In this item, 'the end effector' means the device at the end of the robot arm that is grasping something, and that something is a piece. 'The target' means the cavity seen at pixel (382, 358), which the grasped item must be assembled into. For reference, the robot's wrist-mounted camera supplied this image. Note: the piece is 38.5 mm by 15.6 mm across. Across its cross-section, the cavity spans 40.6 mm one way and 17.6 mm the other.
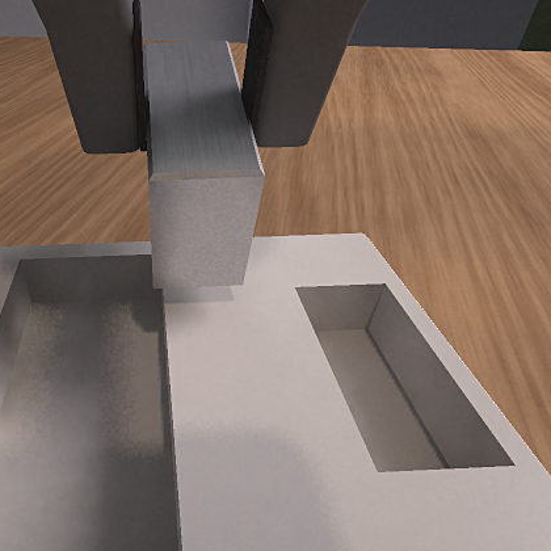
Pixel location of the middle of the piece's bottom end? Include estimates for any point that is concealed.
(189, 215)
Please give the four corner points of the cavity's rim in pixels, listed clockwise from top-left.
(294, 287), (385, 283), (515, 465), (377, 472)
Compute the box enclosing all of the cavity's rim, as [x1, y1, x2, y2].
[294, 283, 515, 472]
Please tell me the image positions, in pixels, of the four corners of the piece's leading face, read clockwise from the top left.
(150, 159), (214, 157), (238, 284), (157, 288)
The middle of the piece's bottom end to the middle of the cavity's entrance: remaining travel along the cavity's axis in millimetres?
9.3 mm
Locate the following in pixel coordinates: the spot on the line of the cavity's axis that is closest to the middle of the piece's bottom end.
(402, 311)
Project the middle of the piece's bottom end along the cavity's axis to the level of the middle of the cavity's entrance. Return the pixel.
(188, 256)
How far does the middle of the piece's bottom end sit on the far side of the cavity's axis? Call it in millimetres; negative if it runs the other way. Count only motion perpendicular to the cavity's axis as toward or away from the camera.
22.5
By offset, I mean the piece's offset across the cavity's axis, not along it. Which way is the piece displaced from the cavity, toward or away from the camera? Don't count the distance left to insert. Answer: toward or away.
away
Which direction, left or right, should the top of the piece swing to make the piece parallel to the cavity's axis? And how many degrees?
left, 4°
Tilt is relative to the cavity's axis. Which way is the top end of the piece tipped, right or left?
It's tipped right.
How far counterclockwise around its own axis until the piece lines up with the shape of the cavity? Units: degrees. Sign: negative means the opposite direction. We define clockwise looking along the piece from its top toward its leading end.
0
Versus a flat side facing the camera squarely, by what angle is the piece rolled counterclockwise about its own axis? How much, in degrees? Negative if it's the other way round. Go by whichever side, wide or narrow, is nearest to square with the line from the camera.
6
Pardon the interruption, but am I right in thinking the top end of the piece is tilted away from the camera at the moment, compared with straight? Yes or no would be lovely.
No
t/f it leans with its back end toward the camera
true
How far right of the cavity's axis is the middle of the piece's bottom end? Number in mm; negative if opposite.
-37.1
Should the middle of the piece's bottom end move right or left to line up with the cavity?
right
